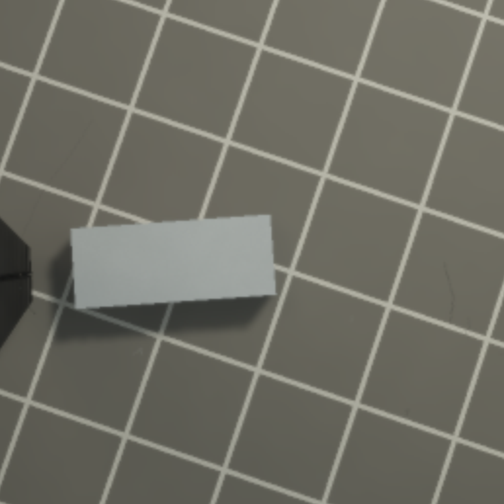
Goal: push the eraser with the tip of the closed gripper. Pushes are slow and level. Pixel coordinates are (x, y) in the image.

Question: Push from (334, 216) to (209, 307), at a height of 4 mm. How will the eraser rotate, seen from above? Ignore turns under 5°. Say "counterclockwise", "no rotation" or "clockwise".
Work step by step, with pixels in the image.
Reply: In the image, it goes mostly left.
The center of mass is at (174, 261).
The push's line passes below the center of mass.
Pushing left, below the center of mass, turns it clockwise.
Answer: clockwise
